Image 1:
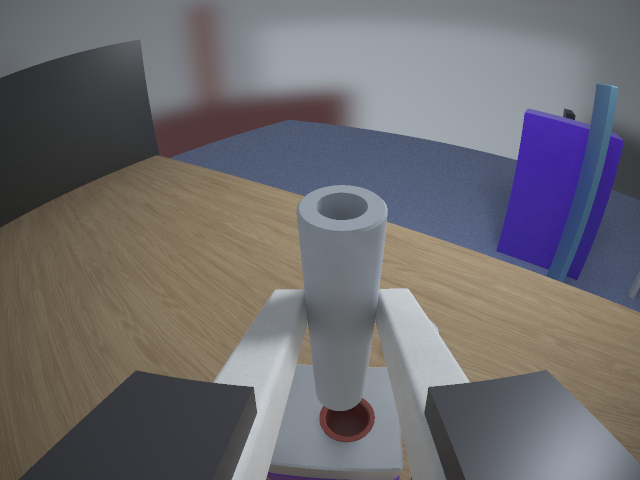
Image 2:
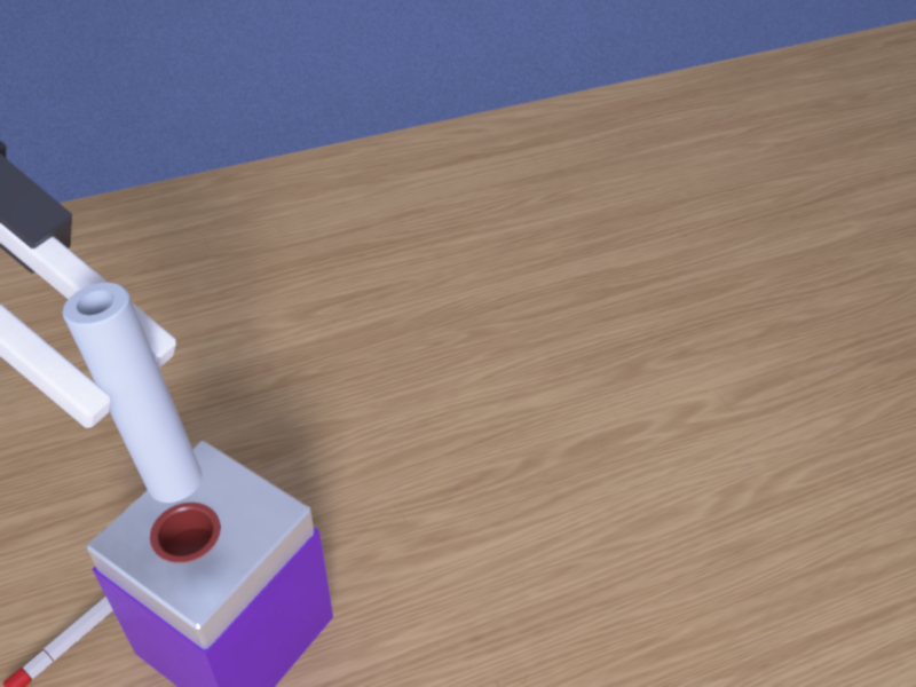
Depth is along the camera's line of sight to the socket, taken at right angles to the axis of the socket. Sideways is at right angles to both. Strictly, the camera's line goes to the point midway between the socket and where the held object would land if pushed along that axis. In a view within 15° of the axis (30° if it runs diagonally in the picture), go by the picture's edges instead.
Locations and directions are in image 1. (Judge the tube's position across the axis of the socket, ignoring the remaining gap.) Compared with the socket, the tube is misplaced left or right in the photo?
Left
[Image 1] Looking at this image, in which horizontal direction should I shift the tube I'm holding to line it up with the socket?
To the right.
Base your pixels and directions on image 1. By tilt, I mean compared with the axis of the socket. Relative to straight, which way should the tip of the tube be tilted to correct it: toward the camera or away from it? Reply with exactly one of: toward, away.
toward
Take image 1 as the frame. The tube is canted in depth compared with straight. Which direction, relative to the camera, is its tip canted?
Away from the camera
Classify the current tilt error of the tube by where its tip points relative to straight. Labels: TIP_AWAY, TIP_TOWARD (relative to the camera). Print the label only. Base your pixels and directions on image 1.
TIP_AWAY
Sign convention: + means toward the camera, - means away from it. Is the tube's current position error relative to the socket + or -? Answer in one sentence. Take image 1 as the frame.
The error is +.
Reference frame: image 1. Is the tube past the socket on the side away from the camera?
No
